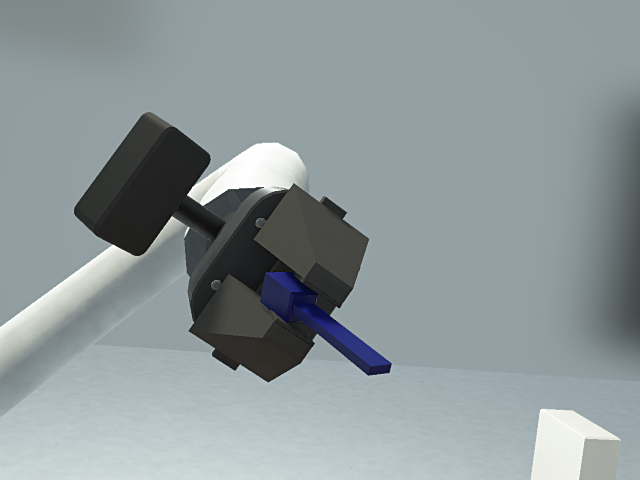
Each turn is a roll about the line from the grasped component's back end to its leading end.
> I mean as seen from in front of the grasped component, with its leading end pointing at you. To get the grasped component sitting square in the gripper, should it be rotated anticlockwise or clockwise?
clockwise
